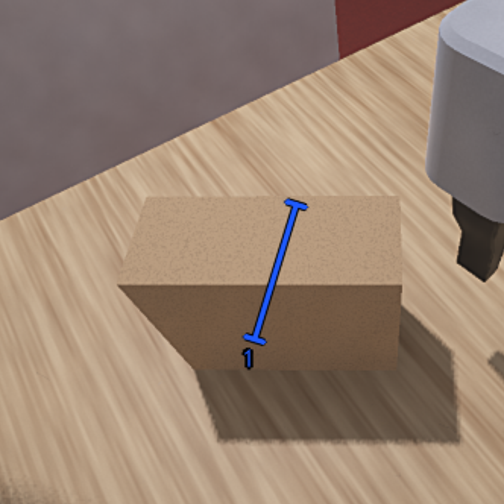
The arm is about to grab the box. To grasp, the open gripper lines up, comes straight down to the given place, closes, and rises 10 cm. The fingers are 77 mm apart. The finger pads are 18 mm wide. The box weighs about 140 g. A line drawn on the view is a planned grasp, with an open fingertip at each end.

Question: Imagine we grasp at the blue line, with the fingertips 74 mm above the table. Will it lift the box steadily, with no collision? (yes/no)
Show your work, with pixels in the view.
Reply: Open fingertips: (254, 339) and (296, 204)
Way in: clear.
The fingers overlap it by 23 mm from their tips.
Width at the pads: 50 mm
Once gripped, the pads press on it about 10° from head-on.
Weight: about 140 g
Center of mass: (284, 292), 1 mm horizontally from the middle of where it's gripped
The pads can hold that.
Answer: yes
